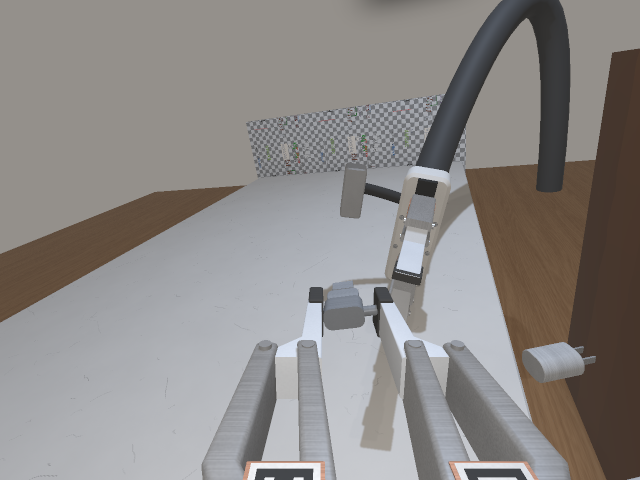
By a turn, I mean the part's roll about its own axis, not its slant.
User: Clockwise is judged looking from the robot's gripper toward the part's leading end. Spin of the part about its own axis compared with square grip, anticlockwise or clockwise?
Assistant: Anticlockwise
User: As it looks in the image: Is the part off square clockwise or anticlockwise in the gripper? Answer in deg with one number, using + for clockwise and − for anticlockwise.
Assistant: -9
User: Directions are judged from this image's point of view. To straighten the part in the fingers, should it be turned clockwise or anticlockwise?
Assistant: Clockwise
